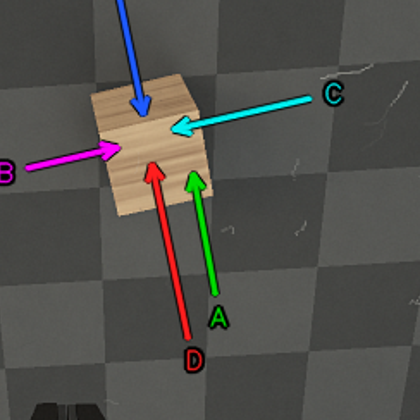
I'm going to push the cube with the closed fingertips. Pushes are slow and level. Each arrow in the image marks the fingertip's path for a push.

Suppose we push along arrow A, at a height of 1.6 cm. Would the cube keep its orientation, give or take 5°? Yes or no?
No
